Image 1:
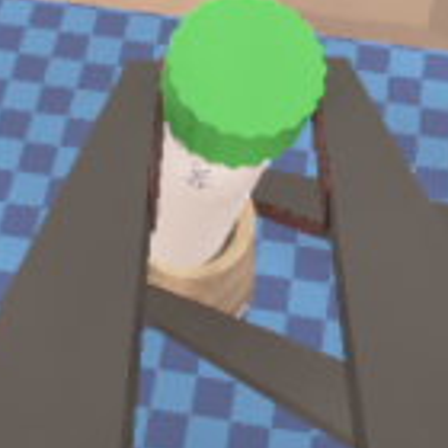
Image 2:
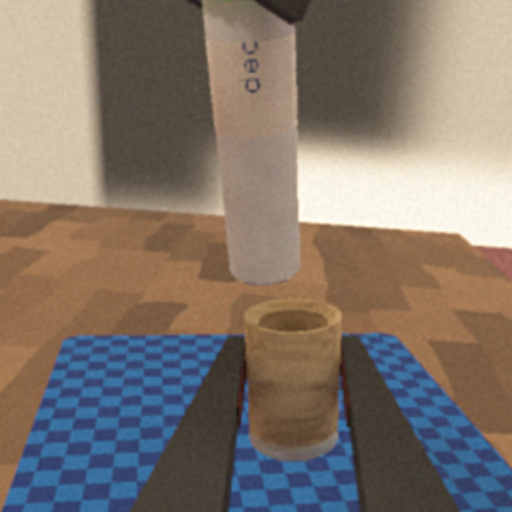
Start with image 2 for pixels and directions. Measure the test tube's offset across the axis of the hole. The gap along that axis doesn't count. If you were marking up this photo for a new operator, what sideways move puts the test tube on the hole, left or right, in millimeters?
Right, 6.4 mm
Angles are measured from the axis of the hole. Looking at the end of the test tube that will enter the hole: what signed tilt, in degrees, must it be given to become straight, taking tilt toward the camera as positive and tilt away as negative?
12°
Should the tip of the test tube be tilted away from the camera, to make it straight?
No
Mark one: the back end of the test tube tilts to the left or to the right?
left
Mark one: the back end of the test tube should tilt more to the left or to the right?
right
